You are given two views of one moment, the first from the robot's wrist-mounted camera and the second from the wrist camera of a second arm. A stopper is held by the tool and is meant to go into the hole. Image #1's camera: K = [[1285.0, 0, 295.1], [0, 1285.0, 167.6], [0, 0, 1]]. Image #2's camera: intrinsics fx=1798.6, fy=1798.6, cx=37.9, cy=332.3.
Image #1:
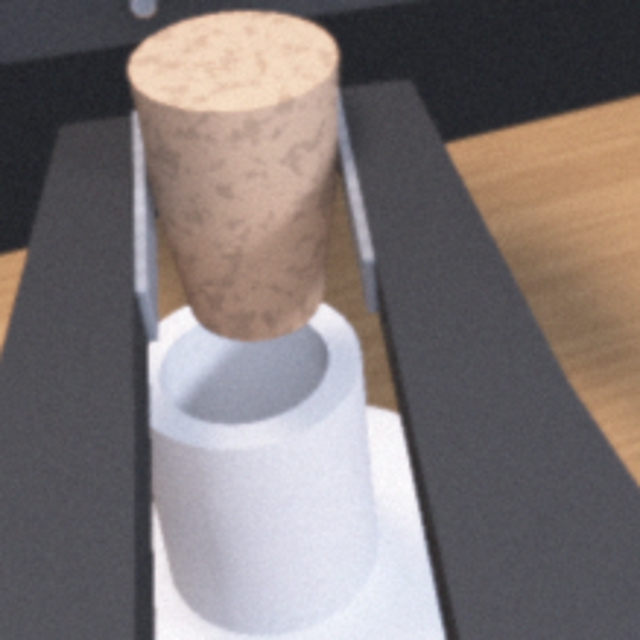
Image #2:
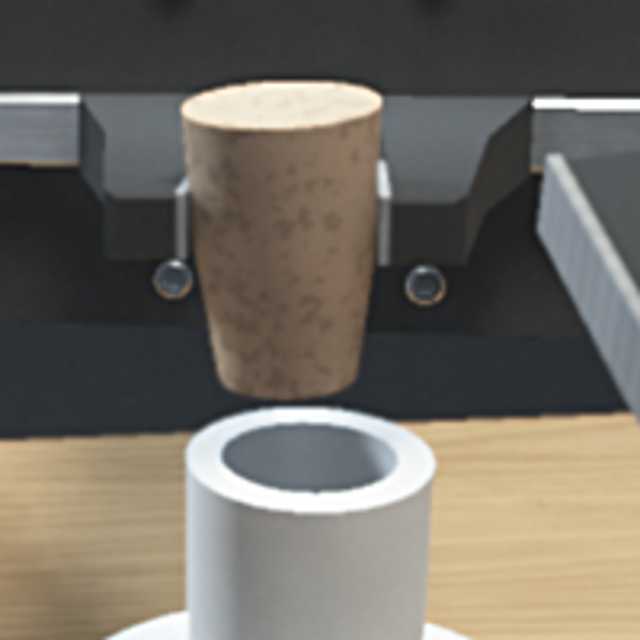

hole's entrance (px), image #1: [243, 363]
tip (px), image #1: [256, 297]
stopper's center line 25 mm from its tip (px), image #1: [234, 72]
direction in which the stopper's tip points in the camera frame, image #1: [0.06, 0.84, 0.54]
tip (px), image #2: [287, 373]
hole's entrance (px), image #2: [308, 456]
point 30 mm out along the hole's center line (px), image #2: [316, 157]
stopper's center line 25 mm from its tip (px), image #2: [281, 119]
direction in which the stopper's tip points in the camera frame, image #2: [0.07, 0.94, 0.34]
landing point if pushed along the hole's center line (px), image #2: [286, 454]
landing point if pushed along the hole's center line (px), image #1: [265, 363]
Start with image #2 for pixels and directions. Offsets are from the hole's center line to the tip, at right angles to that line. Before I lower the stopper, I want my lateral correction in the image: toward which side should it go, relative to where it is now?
The right.
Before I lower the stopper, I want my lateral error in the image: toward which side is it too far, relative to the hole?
The left.
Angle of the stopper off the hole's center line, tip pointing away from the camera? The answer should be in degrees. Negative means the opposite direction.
-0.2
